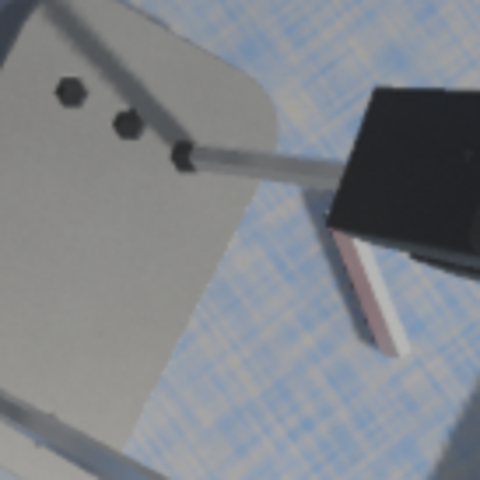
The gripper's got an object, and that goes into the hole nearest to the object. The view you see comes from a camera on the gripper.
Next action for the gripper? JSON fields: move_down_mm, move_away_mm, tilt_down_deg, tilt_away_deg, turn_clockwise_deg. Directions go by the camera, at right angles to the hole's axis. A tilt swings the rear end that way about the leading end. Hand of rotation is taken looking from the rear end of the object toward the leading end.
{"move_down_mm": 0.1, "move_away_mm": -0.9, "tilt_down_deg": 0, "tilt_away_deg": 0, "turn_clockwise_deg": 9}
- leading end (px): [201, 157]
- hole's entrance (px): [186, 156]
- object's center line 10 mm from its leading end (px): [264, 165]
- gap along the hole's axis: 0.1 cm
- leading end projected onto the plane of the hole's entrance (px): [193, 156]
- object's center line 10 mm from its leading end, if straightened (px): [264, 165]
